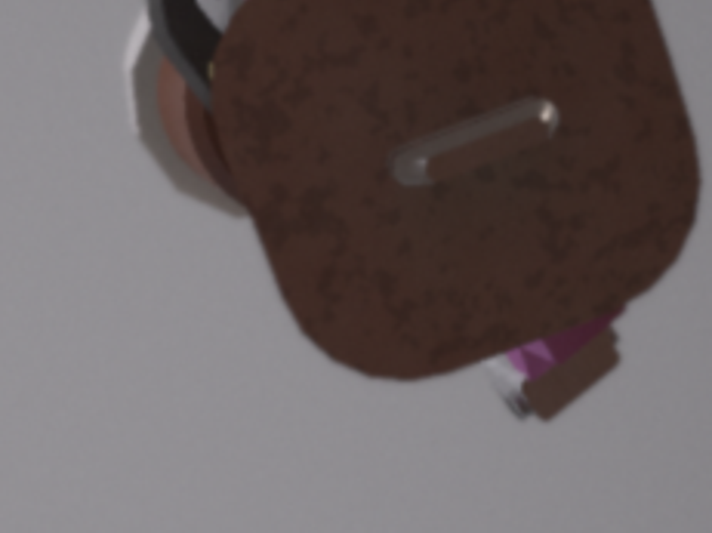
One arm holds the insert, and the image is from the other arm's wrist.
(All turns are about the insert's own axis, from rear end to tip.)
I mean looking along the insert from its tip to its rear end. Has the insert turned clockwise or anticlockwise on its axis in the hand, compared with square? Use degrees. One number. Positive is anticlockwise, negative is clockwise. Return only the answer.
-16
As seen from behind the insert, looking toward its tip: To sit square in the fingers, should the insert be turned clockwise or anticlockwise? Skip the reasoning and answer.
clockwise
